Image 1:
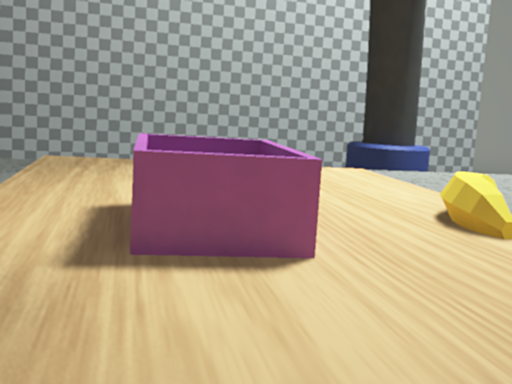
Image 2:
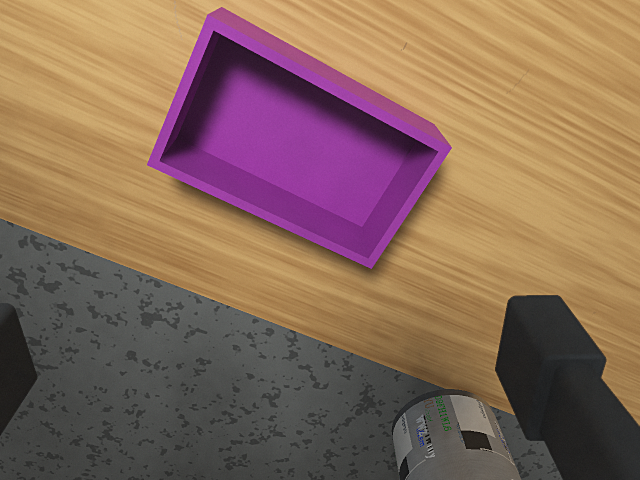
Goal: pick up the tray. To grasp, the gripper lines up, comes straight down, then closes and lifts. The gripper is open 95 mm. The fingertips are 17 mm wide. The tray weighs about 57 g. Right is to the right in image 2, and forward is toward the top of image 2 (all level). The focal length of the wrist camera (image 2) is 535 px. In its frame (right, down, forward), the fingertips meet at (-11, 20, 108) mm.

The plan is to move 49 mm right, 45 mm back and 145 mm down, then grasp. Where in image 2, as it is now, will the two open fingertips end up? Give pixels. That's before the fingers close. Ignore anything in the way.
(295, 225) and (491, 223)

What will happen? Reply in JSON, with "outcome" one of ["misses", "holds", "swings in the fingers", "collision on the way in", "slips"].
{"outcome": "collision on the way in"}

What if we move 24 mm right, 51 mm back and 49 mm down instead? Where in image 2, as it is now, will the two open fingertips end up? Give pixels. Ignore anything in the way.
(210, 370) and (500, 365)

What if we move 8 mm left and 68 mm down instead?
(102, 205) and (405, 201)
